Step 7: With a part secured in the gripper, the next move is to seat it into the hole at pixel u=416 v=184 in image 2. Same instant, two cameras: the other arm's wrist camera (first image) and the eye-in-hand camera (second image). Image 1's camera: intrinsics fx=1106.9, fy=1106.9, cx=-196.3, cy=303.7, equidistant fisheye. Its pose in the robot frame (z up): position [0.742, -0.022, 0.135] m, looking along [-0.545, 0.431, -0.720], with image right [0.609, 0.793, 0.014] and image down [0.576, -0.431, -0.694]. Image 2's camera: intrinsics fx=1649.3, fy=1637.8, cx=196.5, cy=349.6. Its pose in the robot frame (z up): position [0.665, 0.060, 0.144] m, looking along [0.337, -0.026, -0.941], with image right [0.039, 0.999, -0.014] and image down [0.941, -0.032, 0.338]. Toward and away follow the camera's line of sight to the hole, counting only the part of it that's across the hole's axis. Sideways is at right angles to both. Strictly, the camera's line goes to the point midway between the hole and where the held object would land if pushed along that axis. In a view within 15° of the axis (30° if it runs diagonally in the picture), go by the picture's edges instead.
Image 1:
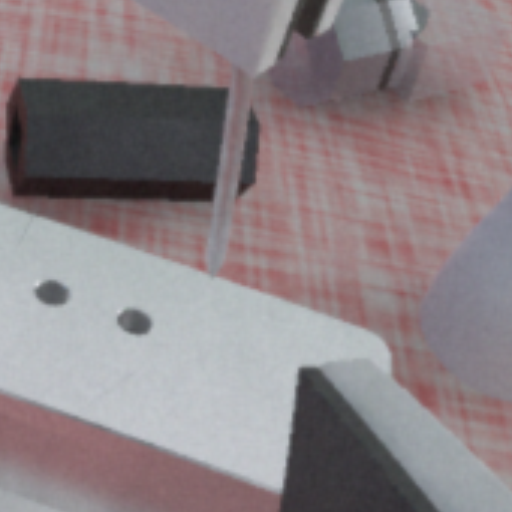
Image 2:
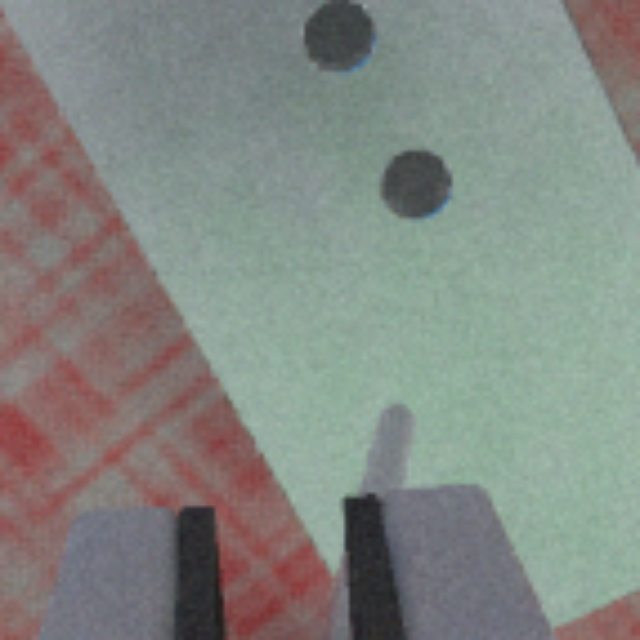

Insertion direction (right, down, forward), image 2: [0.01, -0.34, 0.94]
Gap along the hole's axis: 17.1 mm
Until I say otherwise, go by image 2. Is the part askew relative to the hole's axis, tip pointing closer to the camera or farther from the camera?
Farther
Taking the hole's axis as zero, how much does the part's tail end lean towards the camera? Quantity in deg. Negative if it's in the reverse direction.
7
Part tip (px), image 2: [401, 405]
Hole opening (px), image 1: [134, 321]
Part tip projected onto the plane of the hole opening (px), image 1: [175, 374]
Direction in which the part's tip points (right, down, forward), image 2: [0.19, -0.28, 0.94]
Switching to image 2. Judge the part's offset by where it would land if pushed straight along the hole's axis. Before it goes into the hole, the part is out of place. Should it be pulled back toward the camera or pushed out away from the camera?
Pulled back
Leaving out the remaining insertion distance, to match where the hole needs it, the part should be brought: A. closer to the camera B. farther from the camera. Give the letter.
A
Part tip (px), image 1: [211, 278]
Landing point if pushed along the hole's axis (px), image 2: [376, 316]
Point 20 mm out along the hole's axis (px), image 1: [170, 206]
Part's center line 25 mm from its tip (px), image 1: [237, 112]
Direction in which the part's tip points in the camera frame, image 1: [0.16, 0.64, 0.75]
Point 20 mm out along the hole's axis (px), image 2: [455, 268]
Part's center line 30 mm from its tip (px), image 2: [352, 618]
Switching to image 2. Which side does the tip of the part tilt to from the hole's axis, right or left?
Right
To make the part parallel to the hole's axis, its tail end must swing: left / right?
Right
